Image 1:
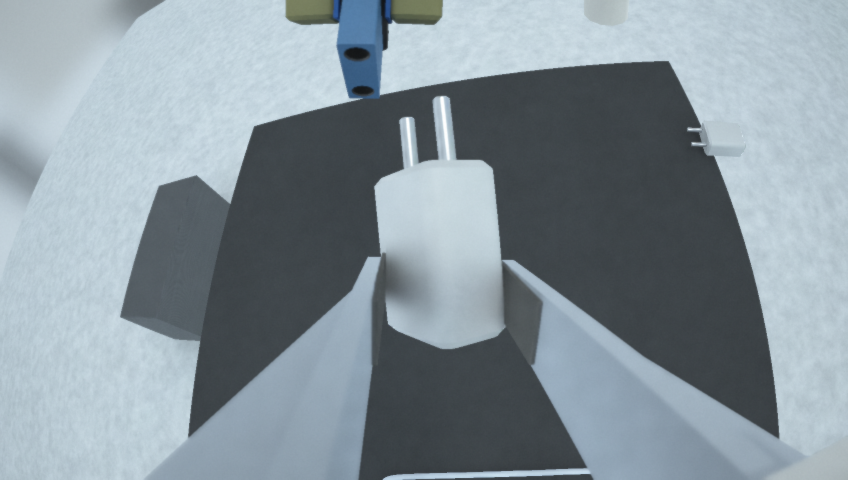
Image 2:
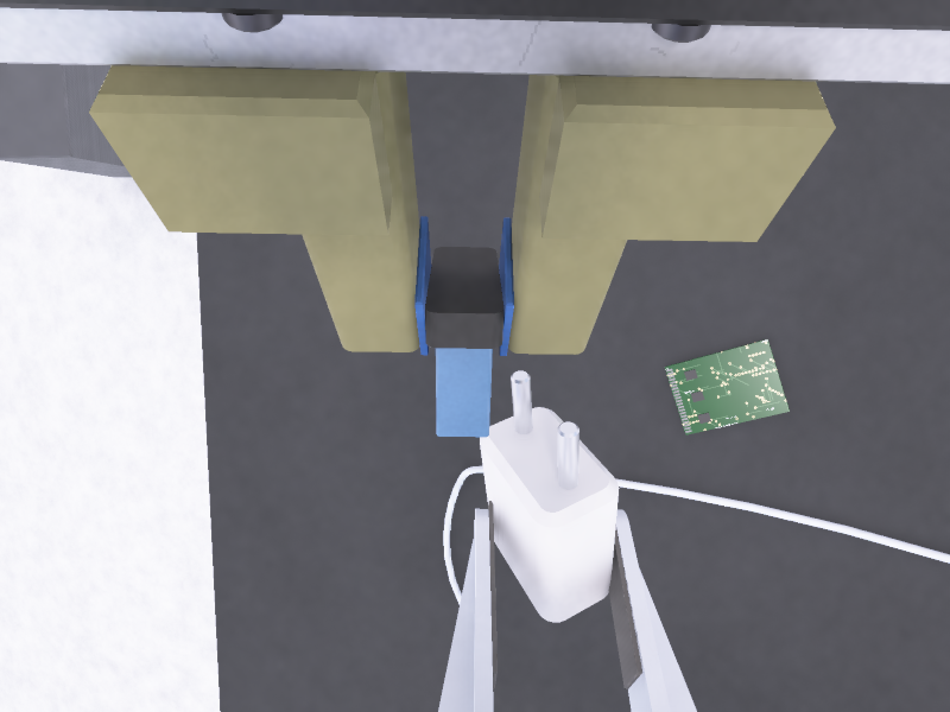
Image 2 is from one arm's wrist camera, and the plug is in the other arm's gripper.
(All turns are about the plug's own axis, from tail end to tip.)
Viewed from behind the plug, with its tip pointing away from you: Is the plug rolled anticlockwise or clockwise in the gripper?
clockwise
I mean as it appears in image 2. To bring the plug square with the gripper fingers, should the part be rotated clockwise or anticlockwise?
clockwise
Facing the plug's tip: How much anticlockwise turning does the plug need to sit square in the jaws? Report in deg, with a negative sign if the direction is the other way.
-26
